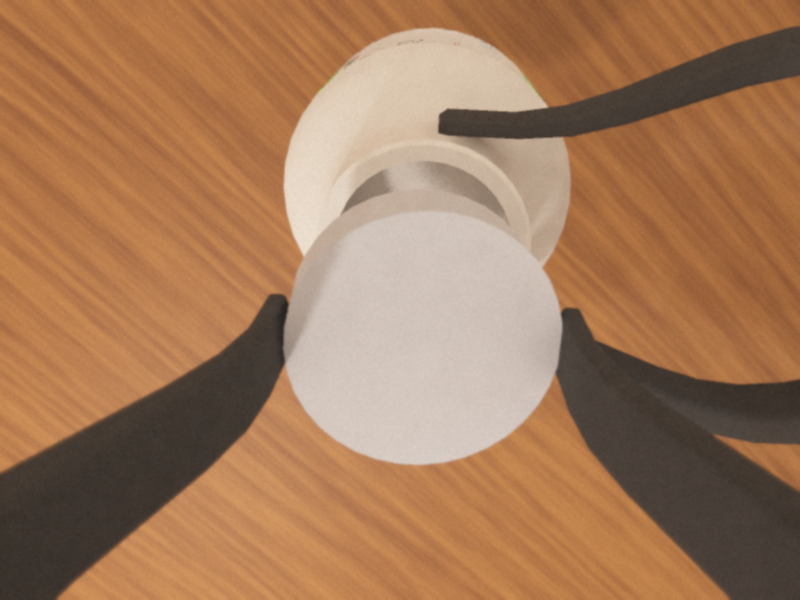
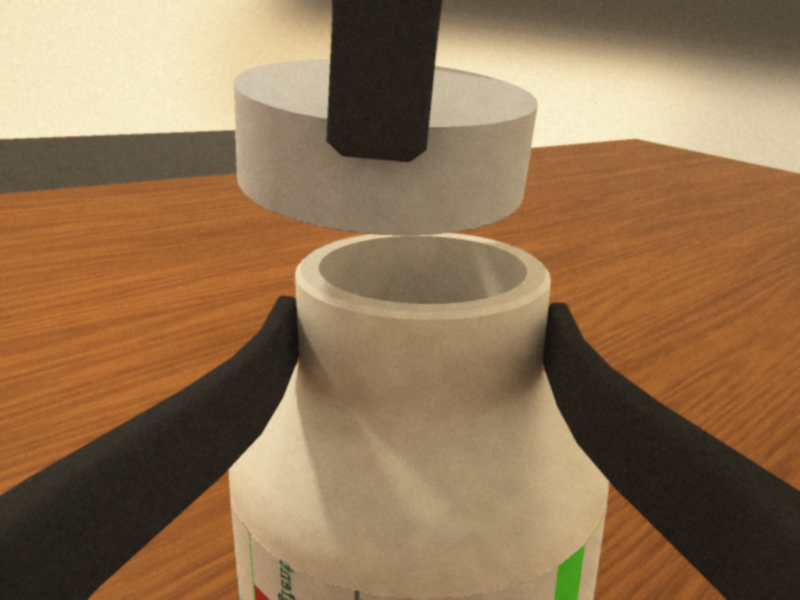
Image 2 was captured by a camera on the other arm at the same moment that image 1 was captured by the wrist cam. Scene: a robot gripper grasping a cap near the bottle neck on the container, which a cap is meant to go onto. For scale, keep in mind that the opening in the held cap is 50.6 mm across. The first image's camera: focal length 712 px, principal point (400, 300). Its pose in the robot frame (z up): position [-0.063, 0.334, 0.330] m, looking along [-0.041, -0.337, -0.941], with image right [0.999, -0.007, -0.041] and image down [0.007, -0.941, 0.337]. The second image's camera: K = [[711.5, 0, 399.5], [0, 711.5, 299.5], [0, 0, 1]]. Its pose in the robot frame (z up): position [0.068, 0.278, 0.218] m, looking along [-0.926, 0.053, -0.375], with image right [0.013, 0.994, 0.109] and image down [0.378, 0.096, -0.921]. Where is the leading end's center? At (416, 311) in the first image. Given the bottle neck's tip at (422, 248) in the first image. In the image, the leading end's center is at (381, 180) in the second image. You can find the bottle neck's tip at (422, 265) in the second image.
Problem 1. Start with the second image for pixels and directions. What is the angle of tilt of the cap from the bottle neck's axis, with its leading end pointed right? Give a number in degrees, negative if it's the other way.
-4
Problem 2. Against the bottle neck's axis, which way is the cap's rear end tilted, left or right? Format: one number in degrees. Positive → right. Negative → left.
4
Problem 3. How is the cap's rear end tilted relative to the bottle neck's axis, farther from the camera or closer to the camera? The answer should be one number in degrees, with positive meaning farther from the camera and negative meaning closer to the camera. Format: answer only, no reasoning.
-6
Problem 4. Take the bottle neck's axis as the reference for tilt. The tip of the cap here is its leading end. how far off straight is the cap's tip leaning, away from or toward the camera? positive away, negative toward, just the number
+6°
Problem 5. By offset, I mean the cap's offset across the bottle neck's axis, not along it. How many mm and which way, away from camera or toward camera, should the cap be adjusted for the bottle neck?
0.8 mm toward the camera.
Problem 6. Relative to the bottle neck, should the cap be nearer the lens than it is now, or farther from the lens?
Nearer
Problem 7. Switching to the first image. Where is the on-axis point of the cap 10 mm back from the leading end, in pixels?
(420, 331)
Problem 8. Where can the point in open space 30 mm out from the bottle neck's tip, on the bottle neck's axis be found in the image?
(419, 305)
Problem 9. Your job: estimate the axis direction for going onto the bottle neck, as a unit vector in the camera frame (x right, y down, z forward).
[0.05, -0.43, 0.90]
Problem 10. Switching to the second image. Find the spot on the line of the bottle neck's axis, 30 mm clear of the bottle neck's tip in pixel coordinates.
(426, 108)
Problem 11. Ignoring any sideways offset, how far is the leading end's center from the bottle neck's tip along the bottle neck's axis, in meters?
0.0166 m
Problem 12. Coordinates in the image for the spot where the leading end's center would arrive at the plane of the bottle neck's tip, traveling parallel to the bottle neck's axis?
(381, 263)
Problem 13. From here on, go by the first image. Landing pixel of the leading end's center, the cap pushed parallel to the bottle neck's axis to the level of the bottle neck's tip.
(418, 280)
